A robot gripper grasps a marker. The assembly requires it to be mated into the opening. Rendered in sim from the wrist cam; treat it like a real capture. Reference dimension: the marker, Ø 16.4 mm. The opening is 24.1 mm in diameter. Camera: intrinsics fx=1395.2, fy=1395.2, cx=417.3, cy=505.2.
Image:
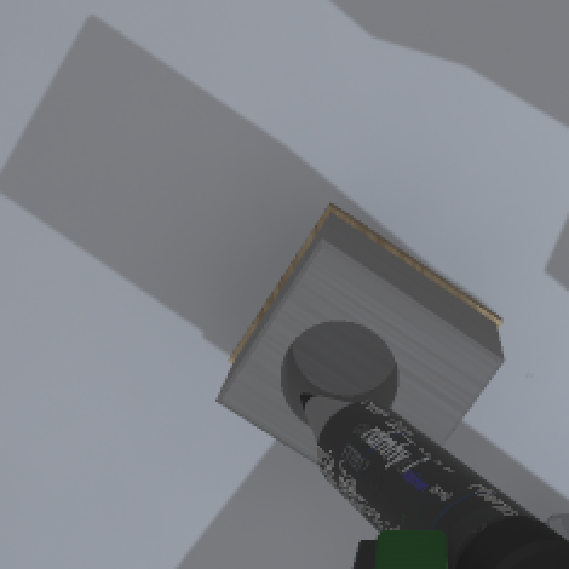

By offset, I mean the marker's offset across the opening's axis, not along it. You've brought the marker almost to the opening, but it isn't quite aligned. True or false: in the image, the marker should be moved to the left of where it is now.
False
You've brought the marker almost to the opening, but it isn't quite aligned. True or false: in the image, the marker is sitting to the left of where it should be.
True
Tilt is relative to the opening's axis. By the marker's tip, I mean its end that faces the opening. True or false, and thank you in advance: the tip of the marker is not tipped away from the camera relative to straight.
False
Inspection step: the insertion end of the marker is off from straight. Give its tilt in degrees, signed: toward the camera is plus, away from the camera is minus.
-7°
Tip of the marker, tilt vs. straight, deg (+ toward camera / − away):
-7°
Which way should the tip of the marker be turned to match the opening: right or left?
Right
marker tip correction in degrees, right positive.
19
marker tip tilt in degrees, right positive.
-19
